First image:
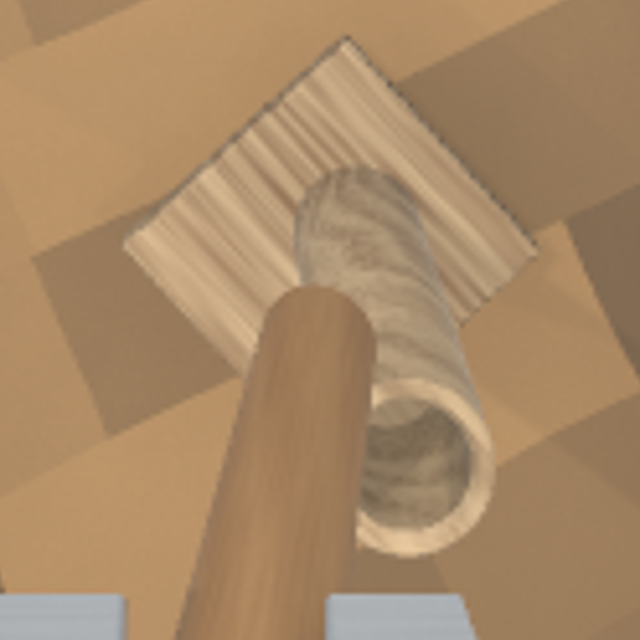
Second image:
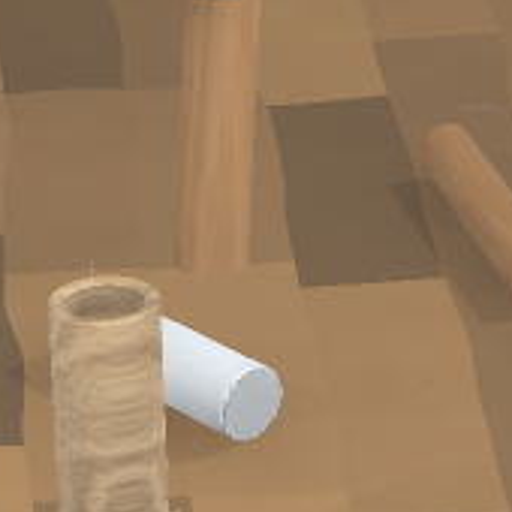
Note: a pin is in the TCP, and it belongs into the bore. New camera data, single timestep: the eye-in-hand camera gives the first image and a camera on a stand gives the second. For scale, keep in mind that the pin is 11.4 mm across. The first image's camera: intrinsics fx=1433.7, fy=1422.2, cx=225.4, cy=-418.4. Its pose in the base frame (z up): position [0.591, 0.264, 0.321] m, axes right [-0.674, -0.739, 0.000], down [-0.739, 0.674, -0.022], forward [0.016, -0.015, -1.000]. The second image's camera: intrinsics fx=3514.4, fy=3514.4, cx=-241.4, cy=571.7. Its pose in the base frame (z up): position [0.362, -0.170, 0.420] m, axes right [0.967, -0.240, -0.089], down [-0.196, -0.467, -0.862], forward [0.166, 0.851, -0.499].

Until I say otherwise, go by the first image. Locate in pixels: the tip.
x=317, y=343
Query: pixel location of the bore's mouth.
x=408, y=469
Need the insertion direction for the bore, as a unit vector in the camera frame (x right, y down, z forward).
[0.00, 0.02, 1.00]
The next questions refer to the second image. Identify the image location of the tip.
x=211, y=265
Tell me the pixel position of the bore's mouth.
x=104, y=299
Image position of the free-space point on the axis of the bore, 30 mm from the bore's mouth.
x=96, y=123
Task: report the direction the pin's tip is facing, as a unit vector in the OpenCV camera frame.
[0.01, 0.93, 0.38]
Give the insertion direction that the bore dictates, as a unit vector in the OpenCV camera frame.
[0.09, 0.86, 0.50]
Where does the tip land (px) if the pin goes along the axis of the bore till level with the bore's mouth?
x=211, y=286
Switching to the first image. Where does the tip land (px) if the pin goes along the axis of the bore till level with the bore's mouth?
x=315, y=325
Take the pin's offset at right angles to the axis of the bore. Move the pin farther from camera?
Yes
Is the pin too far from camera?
No
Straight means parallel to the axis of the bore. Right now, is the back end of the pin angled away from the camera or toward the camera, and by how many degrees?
Toward the camera, 2 degrees
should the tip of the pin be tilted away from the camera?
no
